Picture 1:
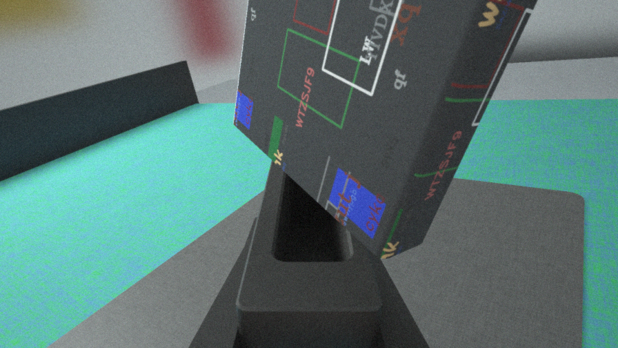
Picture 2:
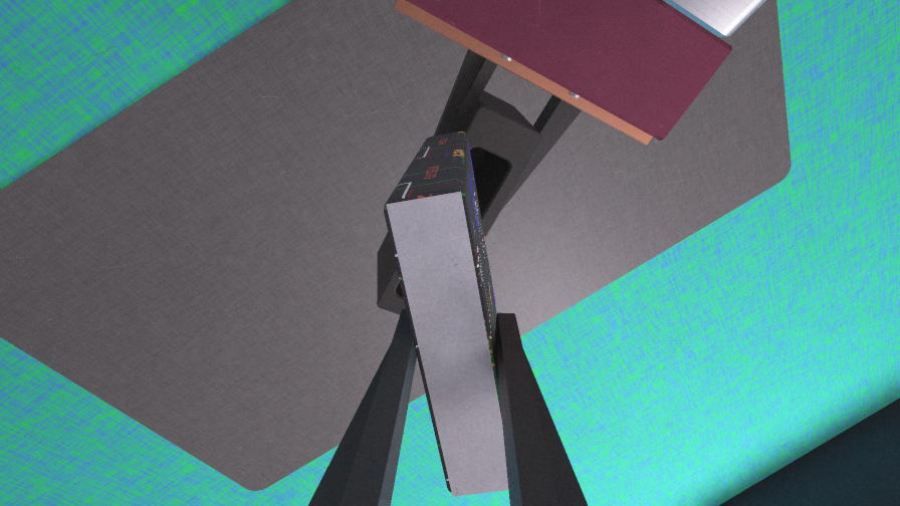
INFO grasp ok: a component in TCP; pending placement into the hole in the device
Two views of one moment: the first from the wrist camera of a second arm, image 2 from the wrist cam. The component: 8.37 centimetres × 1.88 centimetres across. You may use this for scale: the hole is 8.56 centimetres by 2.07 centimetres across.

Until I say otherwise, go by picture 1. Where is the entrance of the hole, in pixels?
(311, 187)

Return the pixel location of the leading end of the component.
(311, 172)

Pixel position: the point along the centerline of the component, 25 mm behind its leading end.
(329, 102)

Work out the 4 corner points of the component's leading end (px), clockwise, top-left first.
(230, 123), (271, 120), (426, 242), (381, 262)

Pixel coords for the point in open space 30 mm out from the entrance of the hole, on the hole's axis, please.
(311, 107)

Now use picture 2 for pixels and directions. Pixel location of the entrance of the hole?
(449, 232)

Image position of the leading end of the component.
(461, 226)

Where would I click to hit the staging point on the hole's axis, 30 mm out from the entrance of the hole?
(458, 263)

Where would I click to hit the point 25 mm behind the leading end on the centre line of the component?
(460, 243)

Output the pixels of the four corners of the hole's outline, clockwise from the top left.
(473, 144), (512, 163), (429, 307), (393, 294)

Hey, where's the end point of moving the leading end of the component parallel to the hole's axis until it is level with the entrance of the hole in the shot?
(458, 216)

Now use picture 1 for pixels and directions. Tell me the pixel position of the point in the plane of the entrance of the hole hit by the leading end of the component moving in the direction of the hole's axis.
(311, 198)

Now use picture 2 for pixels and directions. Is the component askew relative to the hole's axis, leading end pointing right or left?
Right

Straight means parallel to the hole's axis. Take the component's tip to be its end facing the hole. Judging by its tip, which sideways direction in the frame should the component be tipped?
Left

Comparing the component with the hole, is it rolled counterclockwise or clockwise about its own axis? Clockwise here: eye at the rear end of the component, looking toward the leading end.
Counterclockwise

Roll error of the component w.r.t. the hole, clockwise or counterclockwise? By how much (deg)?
37° counterclockwise

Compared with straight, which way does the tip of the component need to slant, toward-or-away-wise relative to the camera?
Toward the camera

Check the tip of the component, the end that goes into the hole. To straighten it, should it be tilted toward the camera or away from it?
Toward the camera

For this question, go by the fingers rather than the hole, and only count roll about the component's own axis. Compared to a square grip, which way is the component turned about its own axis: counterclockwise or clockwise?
Counterclockwise

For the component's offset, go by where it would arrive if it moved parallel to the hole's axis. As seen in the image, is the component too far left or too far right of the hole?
Too far right

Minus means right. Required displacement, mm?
6.1 mm

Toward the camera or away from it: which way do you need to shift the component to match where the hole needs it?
Away

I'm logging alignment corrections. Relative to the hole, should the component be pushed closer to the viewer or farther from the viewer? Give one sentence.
It should be pushed farther from the viewer.
